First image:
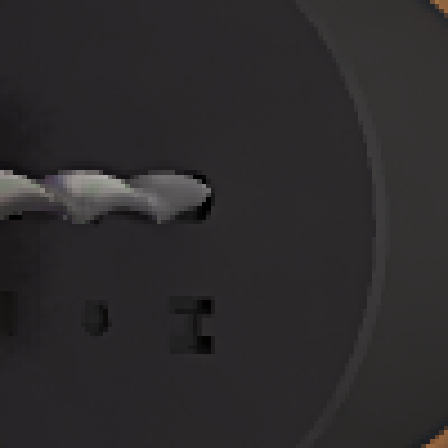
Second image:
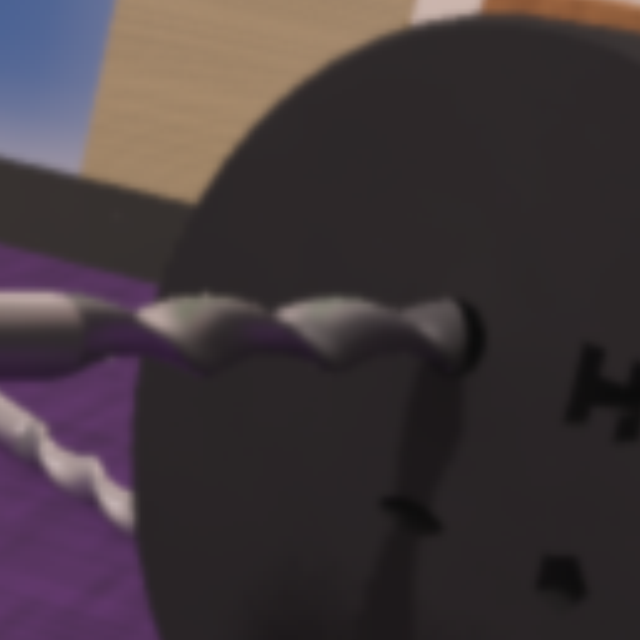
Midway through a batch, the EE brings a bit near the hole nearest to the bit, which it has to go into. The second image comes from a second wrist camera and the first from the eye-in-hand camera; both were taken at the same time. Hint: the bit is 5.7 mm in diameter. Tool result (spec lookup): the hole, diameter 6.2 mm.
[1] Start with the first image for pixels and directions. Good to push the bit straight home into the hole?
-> Yes. It's lined up and straight, so slide it straight in.
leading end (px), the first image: (191, 197)
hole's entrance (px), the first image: (191, 198)
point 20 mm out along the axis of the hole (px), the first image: (79, 198)
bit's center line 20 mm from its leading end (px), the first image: (79, 197)
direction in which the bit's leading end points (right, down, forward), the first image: [0.73, 0.00, 0.68]
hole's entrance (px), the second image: (453, 338)
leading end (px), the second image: (451, 336)
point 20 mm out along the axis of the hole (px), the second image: (285, 338)
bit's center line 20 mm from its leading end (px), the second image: (283, 337)
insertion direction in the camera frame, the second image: [0.73, 0.00, 0.68]
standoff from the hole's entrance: 0.2 mm
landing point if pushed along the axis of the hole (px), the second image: (452, 336)
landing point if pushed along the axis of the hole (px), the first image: (191, 197)
